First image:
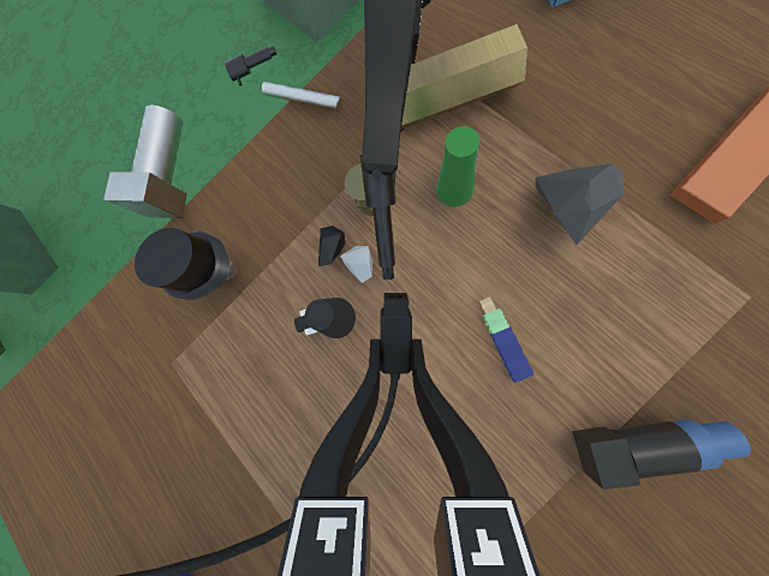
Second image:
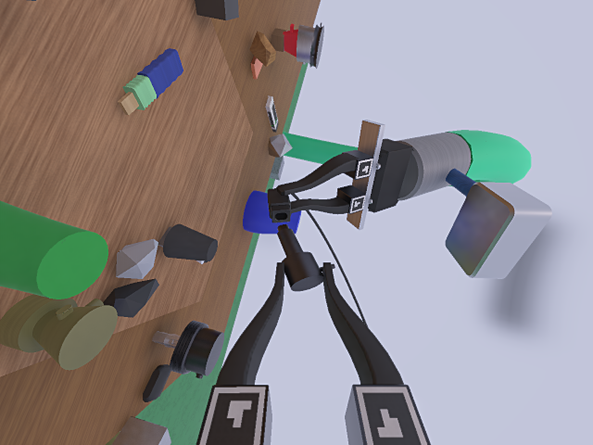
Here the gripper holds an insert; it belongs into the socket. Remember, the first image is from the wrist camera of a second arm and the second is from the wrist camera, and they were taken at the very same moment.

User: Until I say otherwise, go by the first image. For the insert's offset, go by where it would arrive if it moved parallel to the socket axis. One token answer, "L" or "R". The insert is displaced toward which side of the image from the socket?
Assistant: L
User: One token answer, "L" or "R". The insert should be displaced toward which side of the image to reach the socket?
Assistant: R
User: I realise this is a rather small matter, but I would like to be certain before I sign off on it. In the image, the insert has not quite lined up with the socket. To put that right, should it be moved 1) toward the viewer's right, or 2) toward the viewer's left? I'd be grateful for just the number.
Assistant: 1
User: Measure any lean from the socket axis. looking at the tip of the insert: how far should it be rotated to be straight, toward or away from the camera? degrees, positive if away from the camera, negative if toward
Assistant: -11°
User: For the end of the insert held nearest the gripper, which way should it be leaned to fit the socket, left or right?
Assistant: right
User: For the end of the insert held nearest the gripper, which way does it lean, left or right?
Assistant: left
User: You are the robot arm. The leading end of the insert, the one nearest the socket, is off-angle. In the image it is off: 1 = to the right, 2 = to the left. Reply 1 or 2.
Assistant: 1
